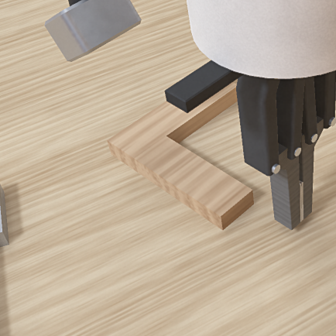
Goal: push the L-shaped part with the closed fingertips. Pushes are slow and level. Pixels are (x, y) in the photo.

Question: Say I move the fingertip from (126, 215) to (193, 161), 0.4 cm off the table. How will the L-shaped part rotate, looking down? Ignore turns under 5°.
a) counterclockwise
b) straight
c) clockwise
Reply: a
